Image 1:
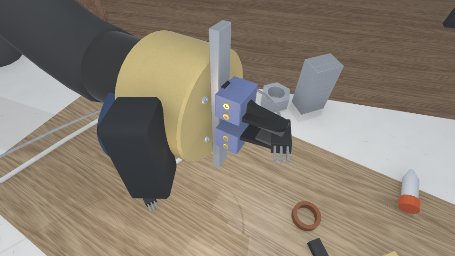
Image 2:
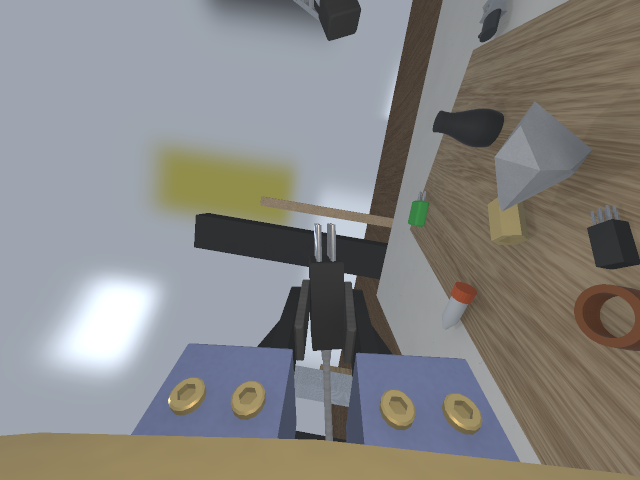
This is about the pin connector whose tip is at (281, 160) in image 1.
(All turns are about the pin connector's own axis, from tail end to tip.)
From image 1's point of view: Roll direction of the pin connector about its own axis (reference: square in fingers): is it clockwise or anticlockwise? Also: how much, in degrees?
Anticlockwise, 7.1 degrees

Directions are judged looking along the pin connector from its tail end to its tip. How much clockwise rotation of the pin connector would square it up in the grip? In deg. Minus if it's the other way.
-7.1

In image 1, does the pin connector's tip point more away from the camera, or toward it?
Toward
